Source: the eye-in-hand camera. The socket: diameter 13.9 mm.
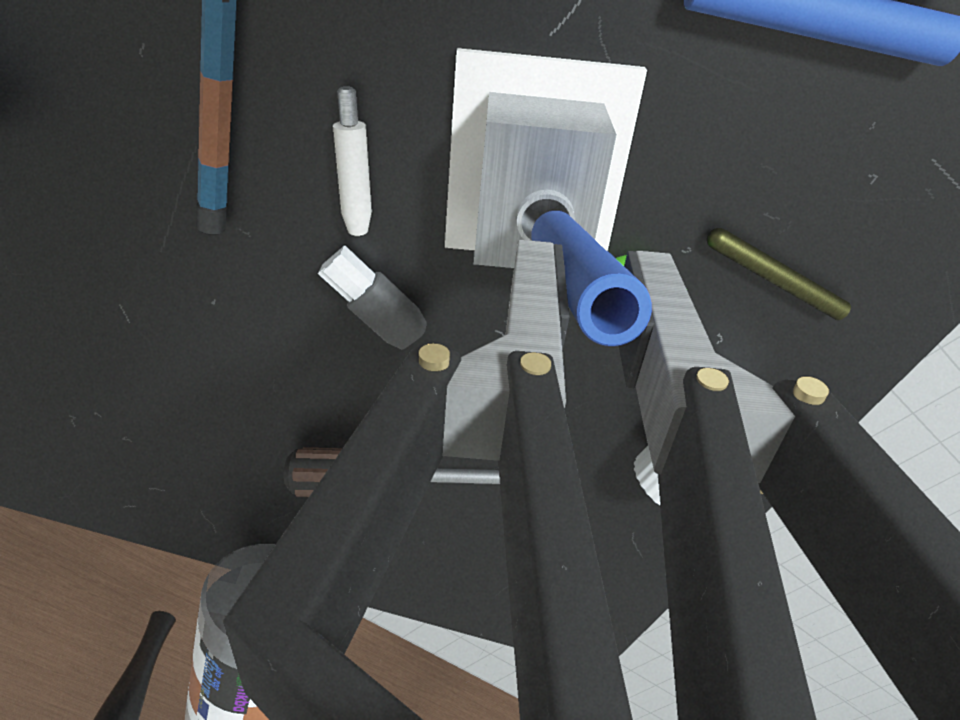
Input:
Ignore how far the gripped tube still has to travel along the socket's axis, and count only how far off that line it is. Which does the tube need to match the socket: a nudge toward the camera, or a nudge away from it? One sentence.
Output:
It needs a nudge away from the camera.
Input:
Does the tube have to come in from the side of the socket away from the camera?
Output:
No
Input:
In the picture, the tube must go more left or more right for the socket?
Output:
More left
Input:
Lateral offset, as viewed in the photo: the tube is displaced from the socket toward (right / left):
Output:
Right
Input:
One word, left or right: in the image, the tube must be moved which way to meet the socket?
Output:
left
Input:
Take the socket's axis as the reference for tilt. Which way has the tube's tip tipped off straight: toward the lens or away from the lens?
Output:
Away from the lens, by 15°.
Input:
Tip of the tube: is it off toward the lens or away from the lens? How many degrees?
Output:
Away from the lens, 15°
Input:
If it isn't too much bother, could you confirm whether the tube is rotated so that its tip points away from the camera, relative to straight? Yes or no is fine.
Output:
Yes
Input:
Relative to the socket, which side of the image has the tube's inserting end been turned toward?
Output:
Left
